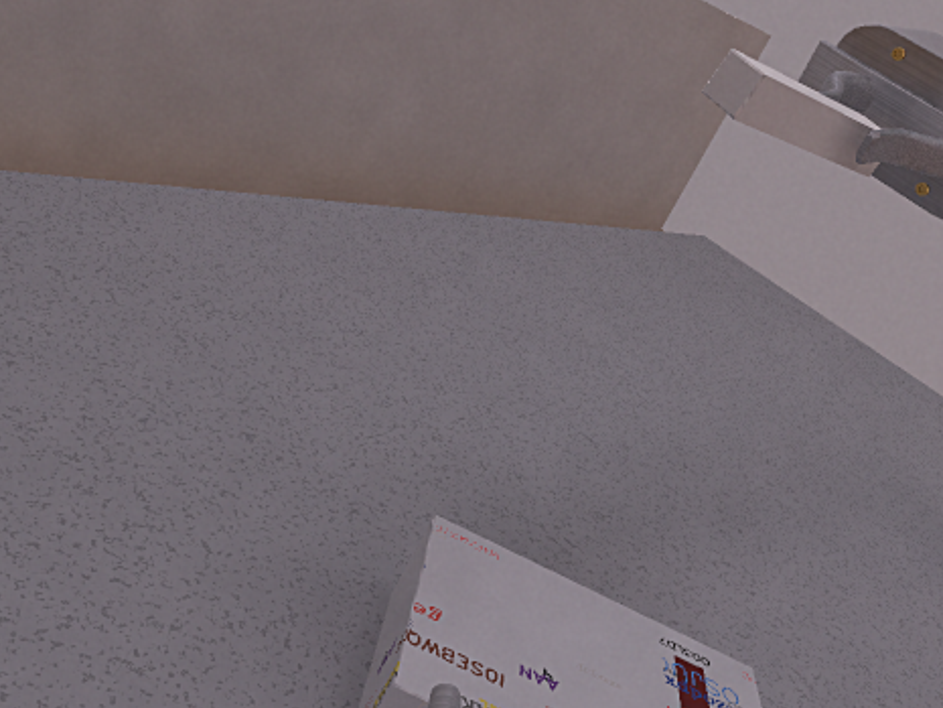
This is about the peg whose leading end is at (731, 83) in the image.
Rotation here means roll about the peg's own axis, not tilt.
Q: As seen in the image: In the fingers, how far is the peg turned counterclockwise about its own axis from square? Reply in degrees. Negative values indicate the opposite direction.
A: -3.9

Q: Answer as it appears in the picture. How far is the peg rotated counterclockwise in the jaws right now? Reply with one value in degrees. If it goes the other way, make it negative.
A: -3.9
